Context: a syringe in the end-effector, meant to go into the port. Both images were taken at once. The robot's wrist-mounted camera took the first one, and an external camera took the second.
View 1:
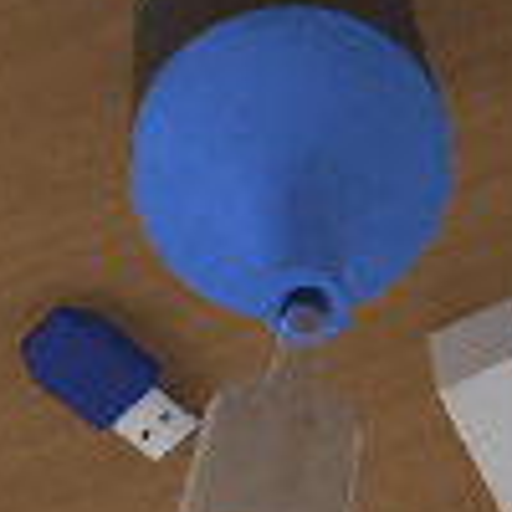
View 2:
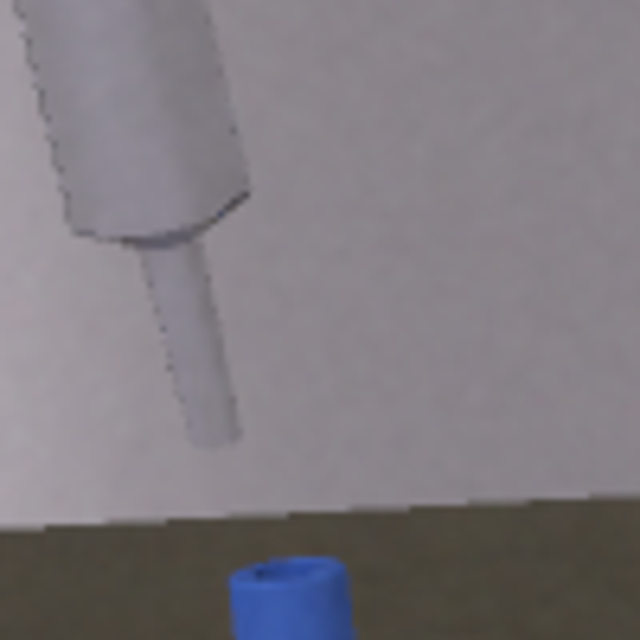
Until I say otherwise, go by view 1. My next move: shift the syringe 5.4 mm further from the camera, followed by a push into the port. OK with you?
Not yet. Swing the syringe's rear end 9.6° to the right, pivoting on its tip. Then make that move, and push it straight in.
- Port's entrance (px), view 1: [305, 309]
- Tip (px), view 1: [305, 321]
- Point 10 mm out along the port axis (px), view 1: [311, 355]
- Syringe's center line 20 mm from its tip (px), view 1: [283, 425]
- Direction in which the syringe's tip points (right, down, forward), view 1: [0.13, -0.66, 0.74]
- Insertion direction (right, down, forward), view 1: [-0.04, -0.66, 0.75]
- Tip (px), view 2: [217, 440]
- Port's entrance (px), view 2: [287, 570]
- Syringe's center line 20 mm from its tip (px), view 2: [166, 229]
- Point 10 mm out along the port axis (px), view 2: [274, 460]
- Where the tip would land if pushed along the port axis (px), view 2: [233, 569]
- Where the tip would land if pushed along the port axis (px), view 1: [298, 268]
